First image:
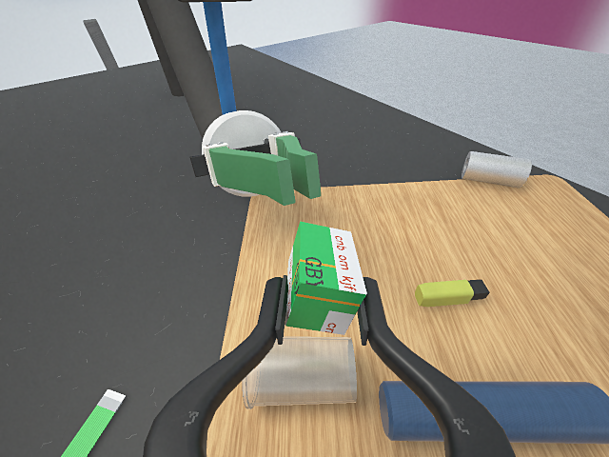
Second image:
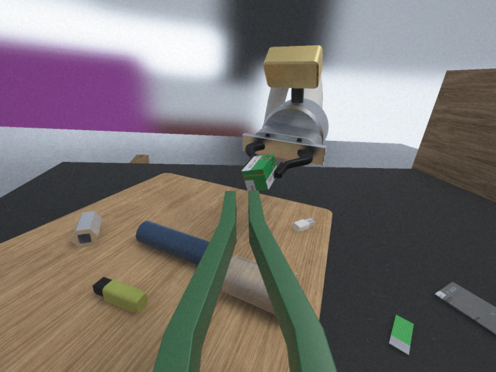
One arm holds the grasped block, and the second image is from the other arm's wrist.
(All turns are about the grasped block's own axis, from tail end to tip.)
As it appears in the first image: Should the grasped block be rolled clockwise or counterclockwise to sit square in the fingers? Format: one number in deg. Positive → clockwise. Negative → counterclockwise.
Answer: -17
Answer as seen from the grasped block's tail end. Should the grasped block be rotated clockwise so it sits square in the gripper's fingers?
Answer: No
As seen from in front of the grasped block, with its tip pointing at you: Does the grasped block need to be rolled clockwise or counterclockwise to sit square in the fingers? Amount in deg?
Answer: Clockwise, 17°
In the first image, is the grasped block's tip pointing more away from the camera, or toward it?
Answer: Away
